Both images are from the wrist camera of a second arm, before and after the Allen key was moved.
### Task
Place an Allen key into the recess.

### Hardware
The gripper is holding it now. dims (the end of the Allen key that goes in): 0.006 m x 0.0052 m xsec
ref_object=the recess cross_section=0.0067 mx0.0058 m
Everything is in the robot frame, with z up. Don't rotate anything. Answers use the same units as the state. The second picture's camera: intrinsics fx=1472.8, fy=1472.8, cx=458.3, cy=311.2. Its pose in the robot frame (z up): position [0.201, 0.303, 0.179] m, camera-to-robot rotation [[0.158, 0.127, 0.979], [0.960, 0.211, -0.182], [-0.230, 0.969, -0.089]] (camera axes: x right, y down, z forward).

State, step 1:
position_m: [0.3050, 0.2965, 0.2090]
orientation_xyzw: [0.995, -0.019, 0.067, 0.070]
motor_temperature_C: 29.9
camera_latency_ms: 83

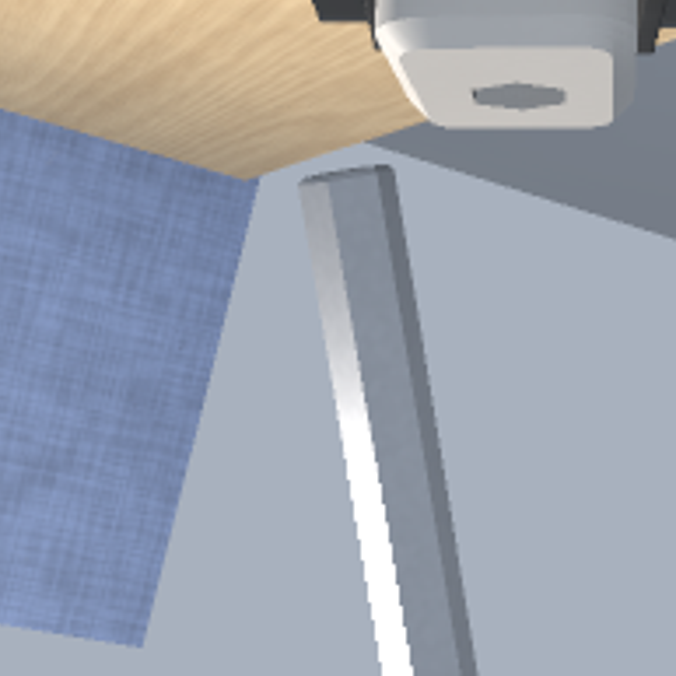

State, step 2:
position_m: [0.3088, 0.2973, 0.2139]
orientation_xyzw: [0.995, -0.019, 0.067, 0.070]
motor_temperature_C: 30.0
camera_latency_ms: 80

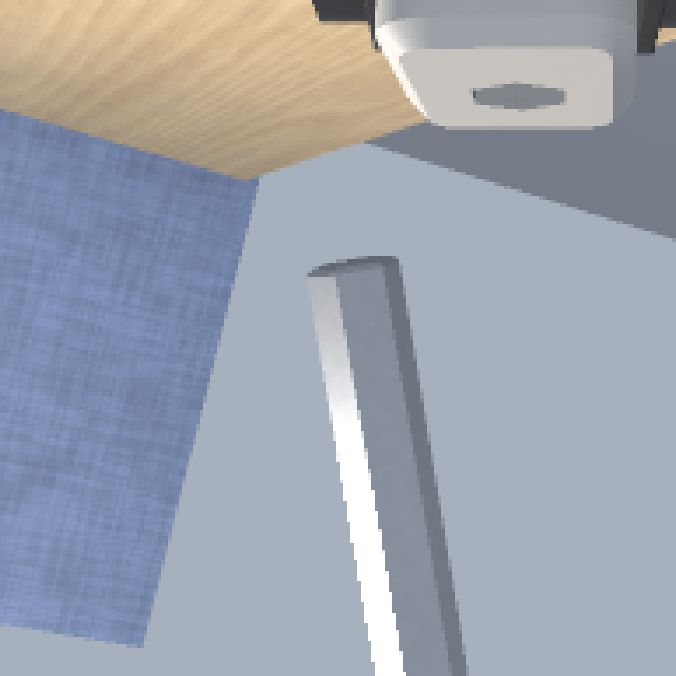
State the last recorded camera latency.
80 ms
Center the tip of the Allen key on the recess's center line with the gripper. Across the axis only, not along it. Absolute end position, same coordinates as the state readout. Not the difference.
[0.3095, 0.3074, 0.2117]
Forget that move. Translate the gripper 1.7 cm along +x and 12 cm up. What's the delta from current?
[0.0170, 0.0000, 0.1200]
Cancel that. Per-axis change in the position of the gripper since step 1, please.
[0.0038, 0.0008, 0.0049]
